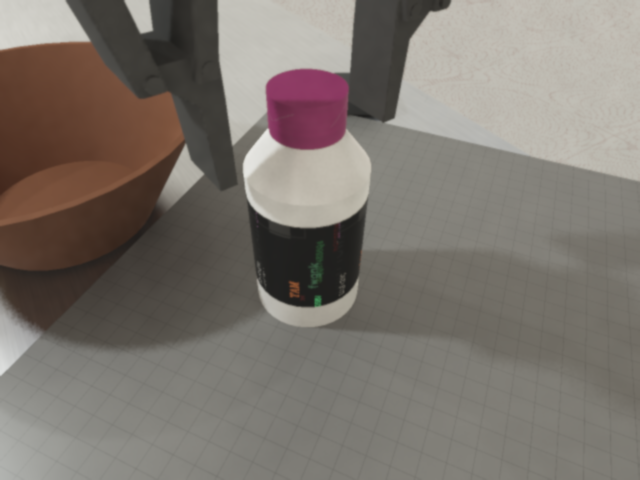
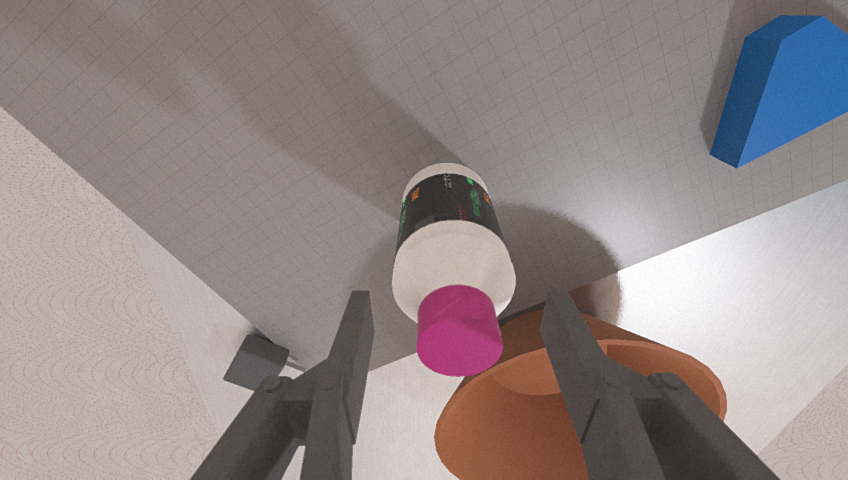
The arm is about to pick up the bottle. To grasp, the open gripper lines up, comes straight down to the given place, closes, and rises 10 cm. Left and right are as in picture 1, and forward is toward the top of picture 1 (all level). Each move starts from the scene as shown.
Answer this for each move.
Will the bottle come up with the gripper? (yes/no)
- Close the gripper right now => yes
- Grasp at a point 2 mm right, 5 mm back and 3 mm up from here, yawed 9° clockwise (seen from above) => yes
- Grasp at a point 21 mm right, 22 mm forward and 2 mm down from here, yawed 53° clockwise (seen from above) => no
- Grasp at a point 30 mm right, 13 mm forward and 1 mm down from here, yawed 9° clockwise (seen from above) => no
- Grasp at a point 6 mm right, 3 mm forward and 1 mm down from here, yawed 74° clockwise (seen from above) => yes
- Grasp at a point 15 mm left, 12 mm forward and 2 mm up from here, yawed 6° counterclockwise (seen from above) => no
